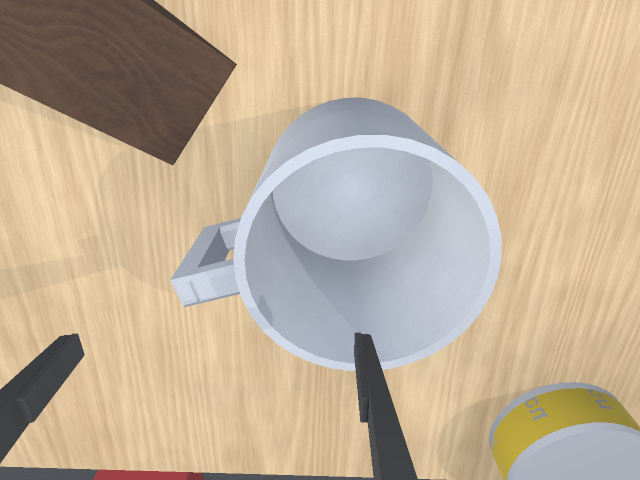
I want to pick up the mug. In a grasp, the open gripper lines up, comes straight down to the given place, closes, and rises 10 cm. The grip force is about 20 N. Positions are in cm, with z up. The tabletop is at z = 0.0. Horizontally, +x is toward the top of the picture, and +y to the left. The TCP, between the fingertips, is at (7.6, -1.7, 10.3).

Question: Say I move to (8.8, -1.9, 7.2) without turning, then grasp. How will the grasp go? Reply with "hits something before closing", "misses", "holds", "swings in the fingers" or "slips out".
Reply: holds

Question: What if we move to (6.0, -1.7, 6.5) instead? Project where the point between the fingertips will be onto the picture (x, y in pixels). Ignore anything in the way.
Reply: (245, 312)

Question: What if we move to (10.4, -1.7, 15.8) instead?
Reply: (105, 440)
